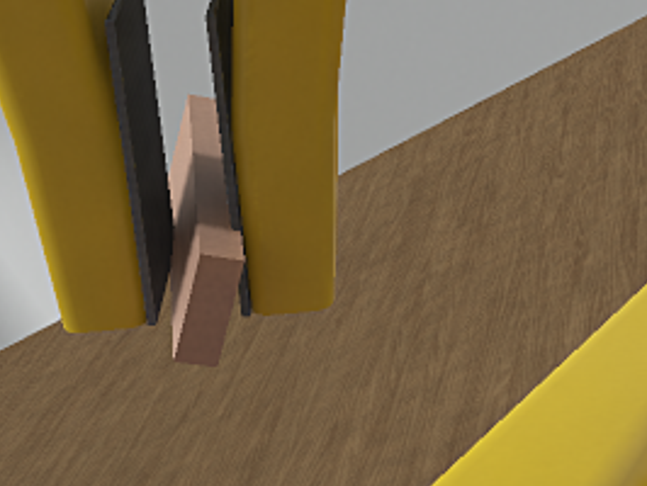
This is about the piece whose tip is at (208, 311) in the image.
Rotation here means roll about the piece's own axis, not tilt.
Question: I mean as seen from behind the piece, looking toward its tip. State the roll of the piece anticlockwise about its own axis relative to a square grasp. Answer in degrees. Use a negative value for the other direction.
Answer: 18
